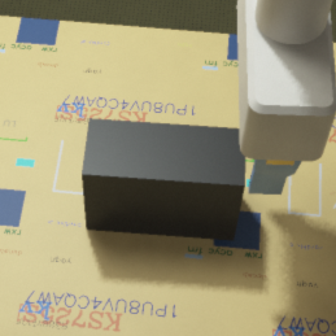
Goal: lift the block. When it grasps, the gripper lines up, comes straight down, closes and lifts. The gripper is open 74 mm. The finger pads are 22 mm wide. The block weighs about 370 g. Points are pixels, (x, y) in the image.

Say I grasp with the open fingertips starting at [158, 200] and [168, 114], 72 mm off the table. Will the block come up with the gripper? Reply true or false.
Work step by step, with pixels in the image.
Way in: clear.
The fingers overlap it by 5 mm from their tips.
Width at the pads: 48 mm
Once gripped, the pads press on it head-on.
Weight: about 370 g
Center of mass: [163, 181], 0 mm horizontally from the middle of where it's gripped
The pads can hold that.
Answer: true
